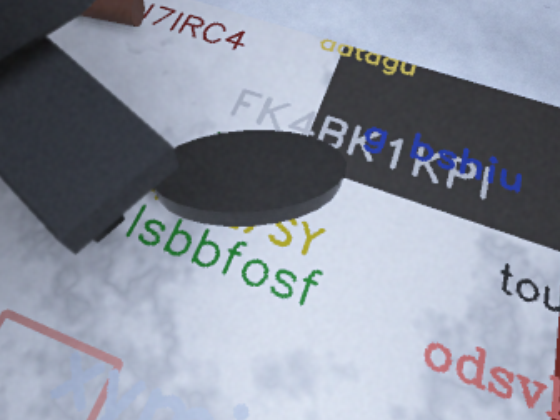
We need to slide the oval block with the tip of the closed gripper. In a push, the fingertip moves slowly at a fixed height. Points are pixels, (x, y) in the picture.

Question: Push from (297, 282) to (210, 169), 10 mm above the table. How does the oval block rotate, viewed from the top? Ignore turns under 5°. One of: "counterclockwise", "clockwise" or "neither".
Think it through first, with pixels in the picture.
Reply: In the picture, it goes mostly up.
The center of mass is at (249, 177).
The push's line passes left of the center of mass.
Pushing up, left of the center of mass, turns it clockwise.
Answer: clockwise
